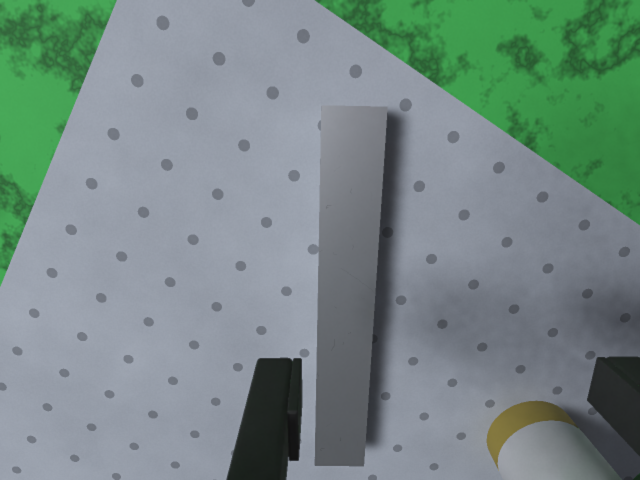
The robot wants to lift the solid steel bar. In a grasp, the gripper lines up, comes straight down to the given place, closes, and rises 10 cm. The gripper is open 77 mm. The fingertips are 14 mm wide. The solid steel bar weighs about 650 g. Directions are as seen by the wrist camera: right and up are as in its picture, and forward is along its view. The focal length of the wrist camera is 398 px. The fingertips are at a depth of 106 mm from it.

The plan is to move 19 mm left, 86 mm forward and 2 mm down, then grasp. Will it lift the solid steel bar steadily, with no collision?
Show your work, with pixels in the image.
Open fingertips: (271, 321) and (430, 320)
Their height above the table: 9 mm
Way in: clear.
The fingers overlap it by 9 mm from their tips.
Width at the pads: 25 mm
Once gripped, the pads press on it head-on.
Weight: about 650 g
Center of mass: (344, 303), 10 mm horizontally from the middle of where it's gripped
The pads can hold that.
Answer: Yes.

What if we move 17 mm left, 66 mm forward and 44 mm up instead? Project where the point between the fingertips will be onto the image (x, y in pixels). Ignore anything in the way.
(358, 224)

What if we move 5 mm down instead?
(446, 398)
